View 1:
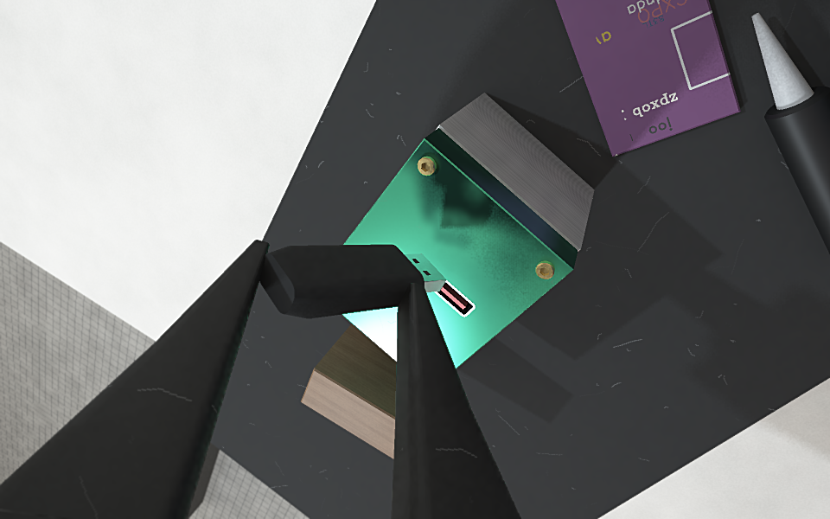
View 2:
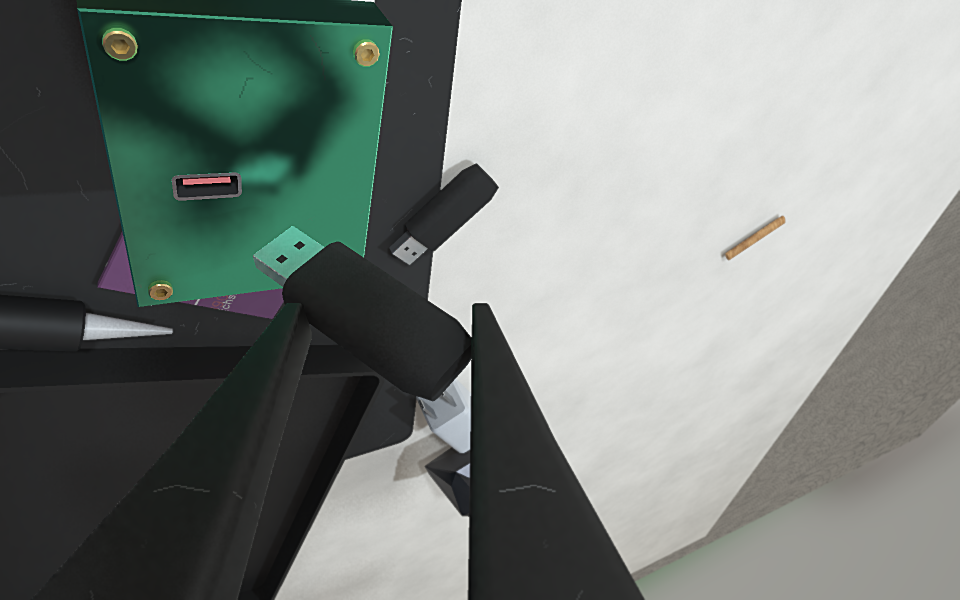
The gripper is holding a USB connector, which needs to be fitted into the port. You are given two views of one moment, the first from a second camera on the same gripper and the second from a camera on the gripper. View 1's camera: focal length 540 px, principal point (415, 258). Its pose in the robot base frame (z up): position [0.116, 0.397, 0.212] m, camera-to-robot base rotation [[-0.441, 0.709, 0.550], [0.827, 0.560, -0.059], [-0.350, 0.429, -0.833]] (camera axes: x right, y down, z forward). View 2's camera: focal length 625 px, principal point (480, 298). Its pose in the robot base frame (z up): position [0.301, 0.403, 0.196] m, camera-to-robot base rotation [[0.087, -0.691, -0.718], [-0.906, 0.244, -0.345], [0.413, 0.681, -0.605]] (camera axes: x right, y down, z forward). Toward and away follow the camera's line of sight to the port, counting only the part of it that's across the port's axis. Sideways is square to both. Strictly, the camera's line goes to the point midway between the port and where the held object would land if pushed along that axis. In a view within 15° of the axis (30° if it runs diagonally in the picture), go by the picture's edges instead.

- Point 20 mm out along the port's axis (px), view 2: (222, 243)
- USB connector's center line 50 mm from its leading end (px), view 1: (282, 282)
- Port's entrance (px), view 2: (207, 186)

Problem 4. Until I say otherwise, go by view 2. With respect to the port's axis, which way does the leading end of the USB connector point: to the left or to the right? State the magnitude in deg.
Left, 30°

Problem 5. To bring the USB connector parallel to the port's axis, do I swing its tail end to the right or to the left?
Left
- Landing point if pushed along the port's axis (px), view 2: (263, 215)
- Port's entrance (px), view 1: (454, 298)
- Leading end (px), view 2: (274, 246)

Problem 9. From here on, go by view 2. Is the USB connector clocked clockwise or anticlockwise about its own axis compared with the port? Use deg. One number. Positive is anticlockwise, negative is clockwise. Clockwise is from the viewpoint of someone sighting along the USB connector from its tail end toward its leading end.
13

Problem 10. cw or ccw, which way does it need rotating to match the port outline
cw
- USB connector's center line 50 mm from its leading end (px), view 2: (448, 367)

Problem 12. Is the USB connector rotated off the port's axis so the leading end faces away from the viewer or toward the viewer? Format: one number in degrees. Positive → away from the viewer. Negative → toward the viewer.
-7

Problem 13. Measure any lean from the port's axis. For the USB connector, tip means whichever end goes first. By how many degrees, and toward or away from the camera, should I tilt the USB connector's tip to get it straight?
7 degrees, away from the camera.

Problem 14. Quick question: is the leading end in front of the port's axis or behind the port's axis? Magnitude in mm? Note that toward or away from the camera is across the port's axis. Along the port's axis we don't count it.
Behind, 11 mm

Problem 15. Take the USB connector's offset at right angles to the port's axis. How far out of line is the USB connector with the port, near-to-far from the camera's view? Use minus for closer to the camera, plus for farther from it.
+11 mm

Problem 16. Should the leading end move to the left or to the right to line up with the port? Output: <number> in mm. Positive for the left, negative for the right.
10

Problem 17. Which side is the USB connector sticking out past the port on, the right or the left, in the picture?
right
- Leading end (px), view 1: (430, 272)
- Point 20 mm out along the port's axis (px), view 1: (433, 332)
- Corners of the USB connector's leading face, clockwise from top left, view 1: (422, 253), (447, 279), (439, 291), (415, 264)
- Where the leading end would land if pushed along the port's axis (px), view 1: (443, 255)

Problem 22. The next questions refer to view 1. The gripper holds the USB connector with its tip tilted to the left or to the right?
The tip is tilted to the right.

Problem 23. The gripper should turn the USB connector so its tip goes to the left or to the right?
So the tip goes to the left.
